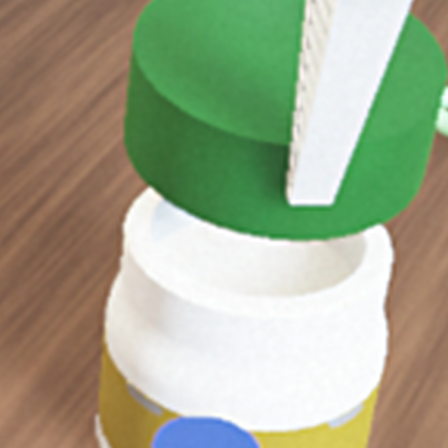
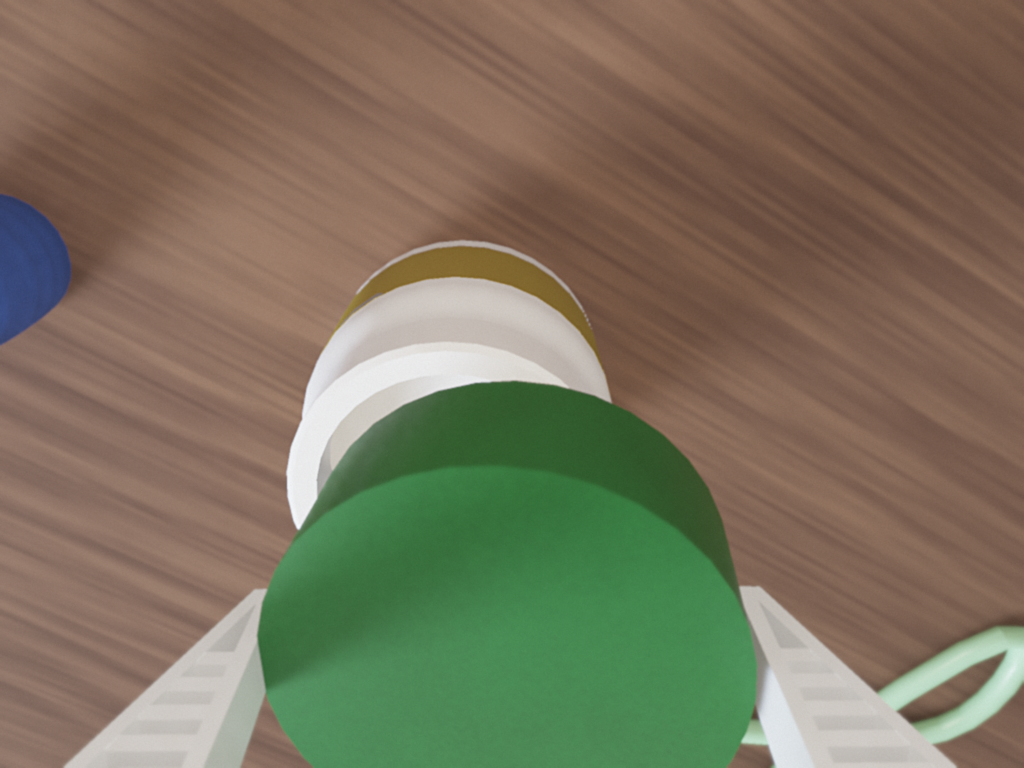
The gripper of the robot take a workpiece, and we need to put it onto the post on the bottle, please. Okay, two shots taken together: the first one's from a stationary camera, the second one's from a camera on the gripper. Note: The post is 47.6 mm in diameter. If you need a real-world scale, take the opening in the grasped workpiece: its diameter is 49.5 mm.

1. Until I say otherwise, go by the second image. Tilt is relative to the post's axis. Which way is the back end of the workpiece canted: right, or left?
It's canted left.

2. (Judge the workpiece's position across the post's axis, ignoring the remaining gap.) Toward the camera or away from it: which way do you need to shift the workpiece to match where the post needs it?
Toward

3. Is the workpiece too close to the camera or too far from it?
Too far

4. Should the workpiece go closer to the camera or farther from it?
Closer

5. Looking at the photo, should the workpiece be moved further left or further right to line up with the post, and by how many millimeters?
Further left, 9.4 mm

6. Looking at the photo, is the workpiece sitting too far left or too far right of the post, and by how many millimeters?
Too far right, 9.4 mm

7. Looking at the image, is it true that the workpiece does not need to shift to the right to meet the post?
Yes
